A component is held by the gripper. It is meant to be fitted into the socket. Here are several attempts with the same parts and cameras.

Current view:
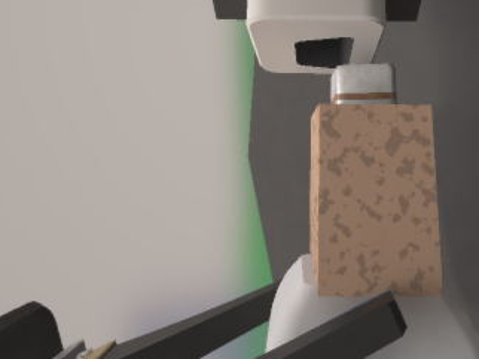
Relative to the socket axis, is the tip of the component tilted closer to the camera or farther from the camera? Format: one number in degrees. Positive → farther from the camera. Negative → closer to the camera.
-7.2
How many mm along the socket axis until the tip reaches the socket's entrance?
4.8 mm

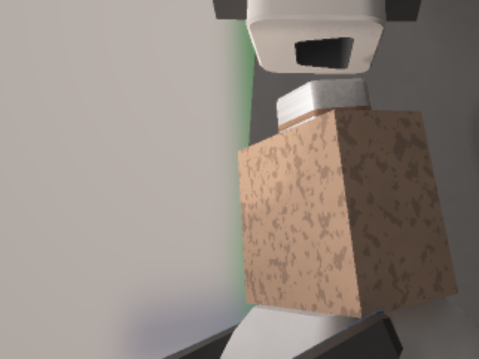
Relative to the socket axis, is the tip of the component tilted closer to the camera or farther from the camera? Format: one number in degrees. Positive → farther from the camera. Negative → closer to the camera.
0.2
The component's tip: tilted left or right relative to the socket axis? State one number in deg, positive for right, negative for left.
-7.4
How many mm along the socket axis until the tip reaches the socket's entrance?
10.9 mm

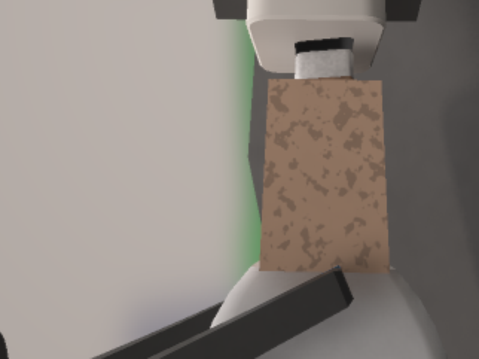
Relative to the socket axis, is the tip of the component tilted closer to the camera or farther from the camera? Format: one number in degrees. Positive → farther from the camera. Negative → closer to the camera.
0.0
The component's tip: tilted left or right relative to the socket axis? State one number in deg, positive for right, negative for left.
0.0
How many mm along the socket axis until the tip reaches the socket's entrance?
2.9 mm

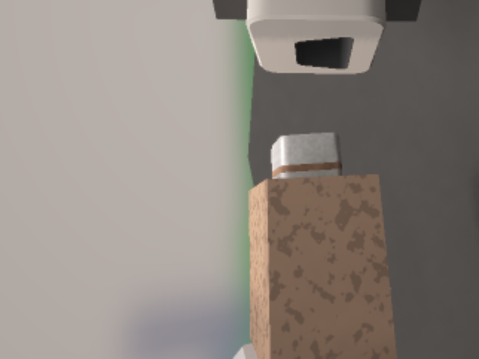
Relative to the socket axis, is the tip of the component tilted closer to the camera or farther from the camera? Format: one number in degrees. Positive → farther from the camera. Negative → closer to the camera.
-1.0
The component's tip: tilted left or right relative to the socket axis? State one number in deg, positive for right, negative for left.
-3.9
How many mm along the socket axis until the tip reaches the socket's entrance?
23.2 mm

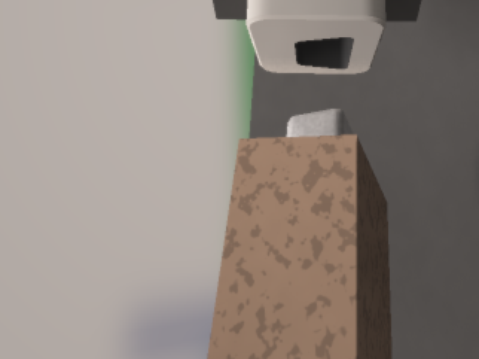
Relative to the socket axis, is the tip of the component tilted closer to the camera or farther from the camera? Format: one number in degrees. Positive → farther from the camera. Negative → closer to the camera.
12.2
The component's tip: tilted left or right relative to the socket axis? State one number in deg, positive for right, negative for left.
2.2
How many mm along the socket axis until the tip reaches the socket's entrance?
22.1 mm

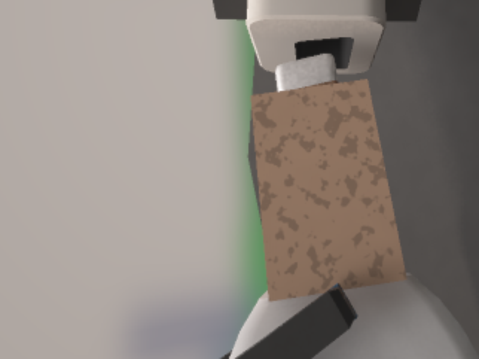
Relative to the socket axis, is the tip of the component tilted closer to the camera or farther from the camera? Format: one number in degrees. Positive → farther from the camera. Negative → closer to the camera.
2.1
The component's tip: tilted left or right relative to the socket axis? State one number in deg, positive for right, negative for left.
-8.8
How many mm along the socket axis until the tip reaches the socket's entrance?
6.9 mm

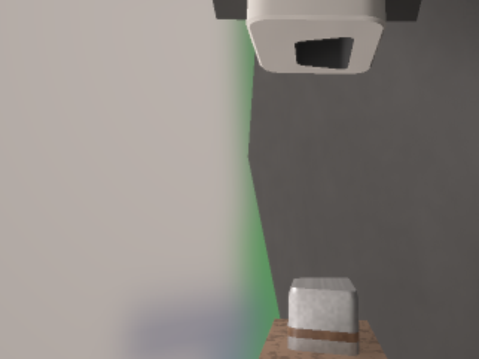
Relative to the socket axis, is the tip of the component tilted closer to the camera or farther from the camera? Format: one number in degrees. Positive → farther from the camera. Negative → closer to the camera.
-0.1
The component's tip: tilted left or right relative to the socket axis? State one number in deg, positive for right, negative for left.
0.0
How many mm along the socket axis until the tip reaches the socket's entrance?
57.5 mm

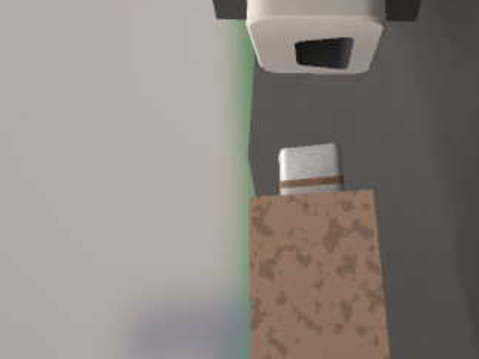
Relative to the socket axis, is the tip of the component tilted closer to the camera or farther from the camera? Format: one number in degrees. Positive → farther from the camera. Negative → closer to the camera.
0.2
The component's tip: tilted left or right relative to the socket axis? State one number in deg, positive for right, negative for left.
-4.1
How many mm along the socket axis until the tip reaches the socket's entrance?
27.3 mm
